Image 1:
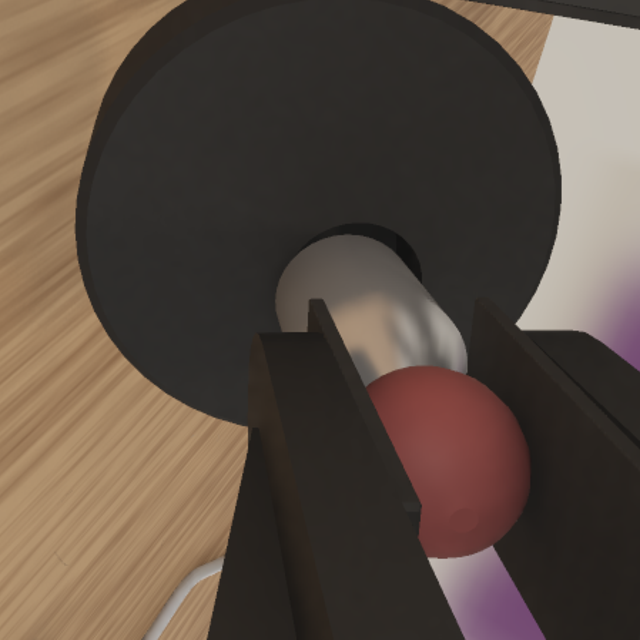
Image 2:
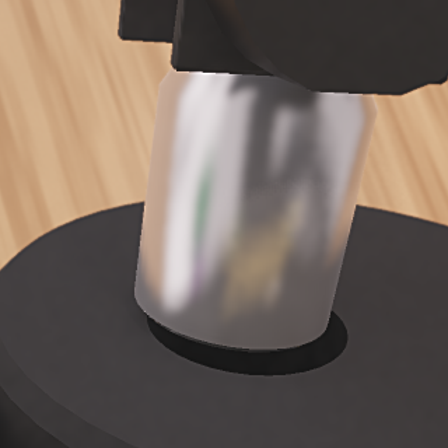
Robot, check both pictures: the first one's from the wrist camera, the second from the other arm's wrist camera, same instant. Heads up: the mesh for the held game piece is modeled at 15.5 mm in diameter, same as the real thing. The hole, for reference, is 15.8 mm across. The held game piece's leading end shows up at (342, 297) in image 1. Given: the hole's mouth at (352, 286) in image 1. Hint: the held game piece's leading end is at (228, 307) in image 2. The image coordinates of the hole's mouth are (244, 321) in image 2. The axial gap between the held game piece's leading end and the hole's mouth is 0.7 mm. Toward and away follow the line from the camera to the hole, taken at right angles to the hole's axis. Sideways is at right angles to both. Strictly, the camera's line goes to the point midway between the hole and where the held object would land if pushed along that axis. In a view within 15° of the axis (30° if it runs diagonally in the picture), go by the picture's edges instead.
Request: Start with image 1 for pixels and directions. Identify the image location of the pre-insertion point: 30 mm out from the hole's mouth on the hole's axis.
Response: (444, 463)
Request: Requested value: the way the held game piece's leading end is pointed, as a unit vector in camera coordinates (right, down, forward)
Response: [0.00, -0.30, 0.96]
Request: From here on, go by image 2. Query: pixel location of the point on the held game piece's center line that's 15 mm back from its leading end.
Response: (260, 125)
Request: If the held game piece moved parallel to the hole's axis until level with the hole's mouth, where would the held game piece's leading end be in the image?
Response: (227, 315)
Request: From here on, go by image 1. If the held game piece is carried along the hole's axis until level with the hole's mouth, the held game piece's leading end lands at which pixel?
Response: (341, 294)
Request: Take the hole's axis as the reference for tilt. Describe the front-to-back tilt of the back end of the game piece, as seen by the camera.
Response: Leaning toward the camera
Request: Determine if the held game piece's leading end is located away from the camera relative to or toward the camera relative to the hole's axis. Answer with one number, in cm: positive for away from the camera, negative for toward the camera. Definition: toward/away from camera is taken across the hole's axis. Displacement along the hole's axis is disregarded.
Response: 0.03
